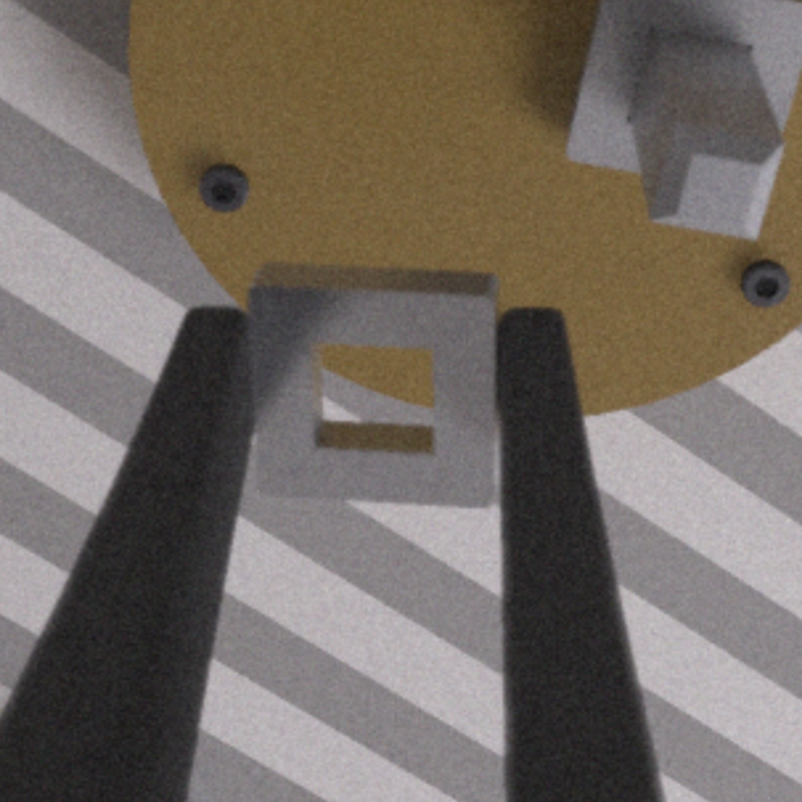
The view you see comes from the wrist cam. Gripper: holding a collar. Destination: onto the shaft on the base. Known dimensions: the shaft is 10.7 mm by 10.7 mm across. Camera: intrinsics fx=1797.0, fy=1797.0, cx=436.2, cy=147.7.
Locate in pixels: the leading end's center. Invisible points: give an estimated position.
(380, 372)

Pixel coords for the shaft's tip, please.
(719, 190)

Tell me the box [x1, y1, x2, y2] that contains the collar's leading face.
[257, 259, 500, 480]

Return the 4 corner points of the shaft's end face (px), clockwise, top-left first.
(693, 153), (762, 165), (744, 227), (676, 215)

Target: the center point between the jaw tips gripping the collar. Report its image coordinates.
(376, 365)

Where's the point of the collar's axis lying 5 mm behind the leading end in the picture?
(372, 399)

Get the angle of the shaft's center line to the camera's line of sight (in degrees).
27

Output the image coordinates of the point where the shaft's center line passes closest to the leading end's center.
(728, 225)

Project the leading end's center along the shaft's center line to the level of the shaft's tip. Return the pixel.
(384, 333)

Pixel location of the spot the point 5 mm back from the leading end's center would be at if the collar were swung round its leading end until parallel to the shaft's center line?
(377, 400)

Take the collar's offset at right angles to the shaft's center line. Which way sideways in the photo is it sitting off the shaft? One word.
left

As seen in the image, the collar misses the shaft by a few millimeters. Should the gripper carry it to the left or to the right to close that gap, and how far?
To the right, 33.5 mm

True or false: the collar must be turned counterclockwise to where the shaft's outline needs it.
False

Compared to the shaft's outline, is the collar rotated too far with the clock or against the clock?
against

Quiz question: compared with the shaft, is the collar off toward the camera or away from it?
Away from it

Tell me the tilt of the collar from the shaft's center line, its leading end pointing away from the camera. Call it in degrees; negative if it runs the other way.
1

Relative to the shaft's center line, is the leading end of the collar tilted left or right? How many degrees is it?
5° right

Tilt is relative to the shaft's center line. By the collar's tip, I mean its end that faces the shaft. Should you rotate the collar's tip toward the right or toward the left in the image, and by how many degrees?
Toward the left, 5°
